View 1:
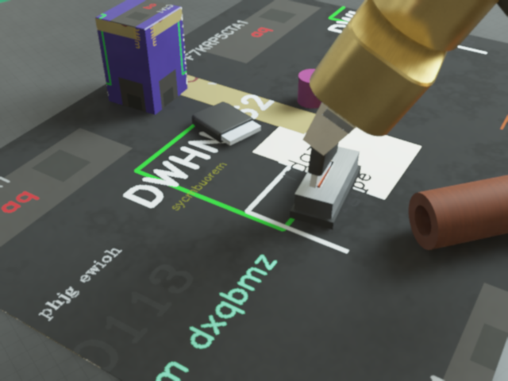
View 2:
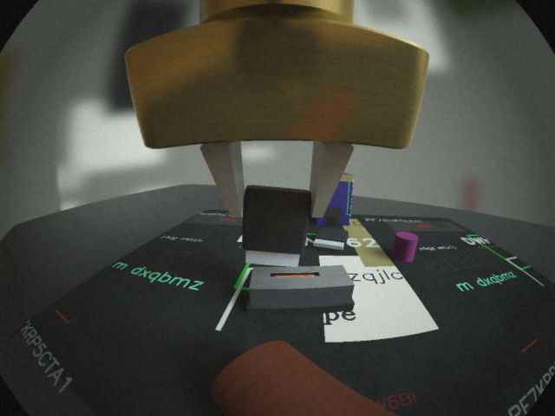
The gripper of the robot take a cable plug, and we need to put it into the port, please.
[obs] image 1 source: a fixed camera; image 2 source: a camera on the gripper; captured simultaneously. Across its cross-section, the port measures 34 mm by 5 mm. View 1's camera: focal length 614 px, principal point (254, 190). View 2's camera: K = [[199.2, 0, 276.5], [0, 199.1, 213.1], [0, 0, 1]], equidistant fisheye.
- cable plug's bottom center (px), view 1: (320, 175)
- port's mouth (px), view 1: (323, 173)
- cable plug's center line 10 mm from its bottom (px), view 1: (322, 162)
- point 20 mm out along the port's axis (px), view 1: (325, 150)
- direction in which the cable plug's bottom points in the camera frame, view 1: [-0.08, 0.82, 0.57]
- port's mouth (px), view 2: (295, 274)
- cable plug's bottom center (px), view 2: (271, 263)
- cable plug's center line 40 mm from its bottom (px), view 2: (277, 203)
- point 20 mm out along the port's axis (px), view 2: (296, 248)
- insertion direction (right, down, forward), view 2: [0.00, 0.97, 0.26]
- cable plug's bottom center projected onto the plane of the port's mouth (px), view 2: (271, 276)
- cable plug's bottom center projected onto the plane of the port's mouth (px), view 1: (319, 187)
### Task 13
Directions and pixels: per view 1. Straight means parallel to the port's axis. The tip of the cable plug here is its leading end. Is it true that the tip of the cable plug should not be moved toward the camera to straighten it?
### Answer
Yes
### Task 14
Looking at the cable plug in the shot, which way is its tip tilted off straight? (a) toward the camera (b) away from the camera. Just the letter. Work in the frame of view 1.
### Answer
a
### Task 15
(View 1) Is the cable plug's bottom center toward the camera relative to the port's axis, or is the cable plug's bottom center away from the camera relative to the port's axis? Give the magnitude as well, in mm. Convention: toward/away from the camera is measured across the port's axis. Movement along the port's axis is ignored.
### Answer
toward, 15.6 mm
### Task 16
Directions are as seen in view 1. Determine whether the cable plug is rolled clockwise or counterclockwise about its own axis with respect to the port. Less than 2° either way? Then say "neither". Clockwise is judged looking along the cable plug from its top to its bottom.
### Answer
neither
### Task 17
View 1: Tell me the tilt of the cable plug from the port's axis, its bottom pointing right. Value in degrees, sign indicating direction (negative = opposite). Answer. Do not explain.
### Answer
-4.1
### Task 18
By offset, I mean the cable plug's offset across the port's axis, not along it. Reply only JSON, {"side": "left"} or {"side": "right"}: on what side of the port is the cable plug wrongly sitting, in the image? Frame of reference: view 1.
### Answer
{"side": "left"}
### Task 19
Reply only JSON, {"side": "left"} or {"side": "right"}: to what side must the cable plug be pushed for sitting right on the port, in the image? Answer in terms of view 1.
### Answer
{"side": "right"}
